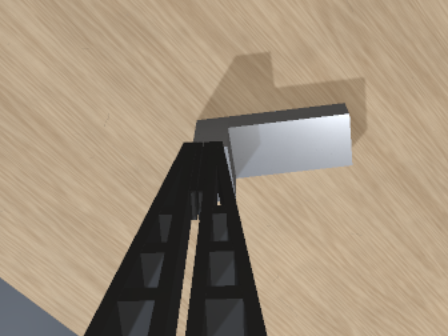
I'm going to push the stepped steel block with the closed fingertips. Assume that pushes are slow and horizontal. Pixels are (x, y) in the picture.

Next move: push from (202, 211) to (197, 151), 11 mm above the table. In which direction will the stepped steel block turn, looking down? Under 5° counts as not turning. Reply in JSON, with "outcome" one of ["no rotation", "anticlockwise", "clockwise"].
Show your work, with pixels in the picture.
In the picture, it goes mostly up.
The center of mass is at (260, 147).
The push's line passes left of the center of mass.
Pushing up, left of the center of mass, turns it clockwise.
Answer: {"outcome": "clockwise"}
